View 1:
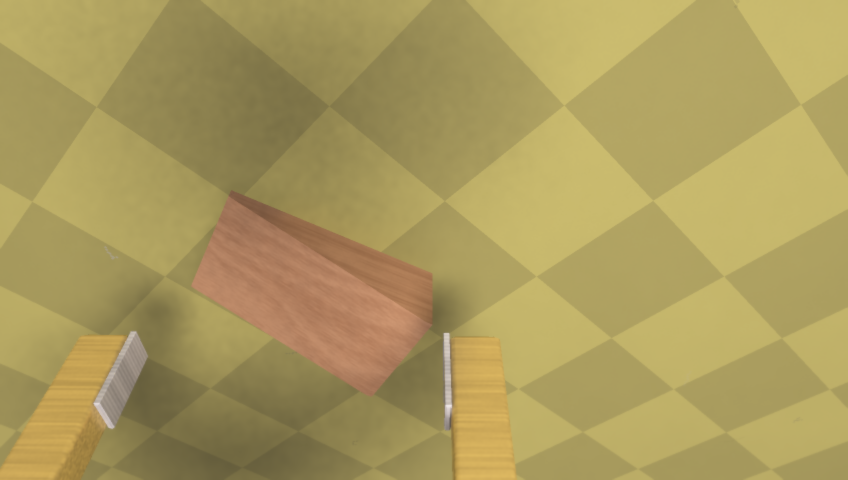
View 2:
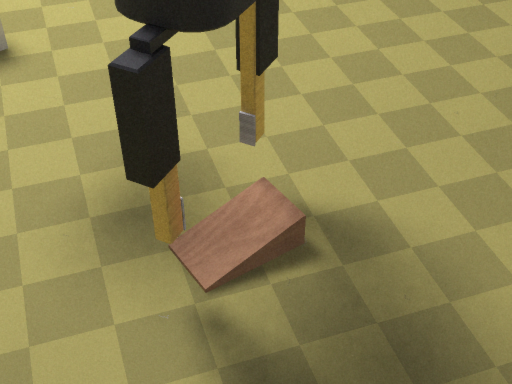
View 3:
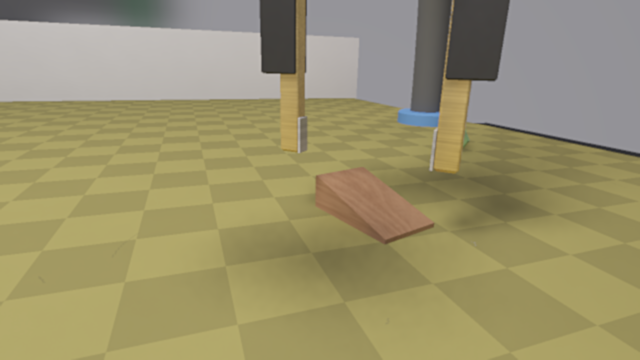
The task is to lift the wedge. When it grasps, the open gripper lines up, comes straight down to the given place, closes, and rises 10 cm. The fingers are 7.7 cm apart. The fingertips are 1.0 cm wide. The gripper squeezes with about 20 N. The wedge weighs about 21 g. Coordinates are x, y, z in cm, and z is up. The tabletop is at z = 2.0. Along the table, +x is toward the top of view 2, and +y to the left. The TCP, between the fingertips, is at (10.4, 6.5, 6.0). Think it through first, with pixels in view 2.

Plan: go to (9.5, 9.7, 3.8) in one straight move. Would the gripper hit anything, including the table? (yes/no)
Path of the gripper's tip: (214, 182) to (158, 224)
Height above the table: 4.0 cm to 1.8 cm
Nothing is in the way.
Answer: no
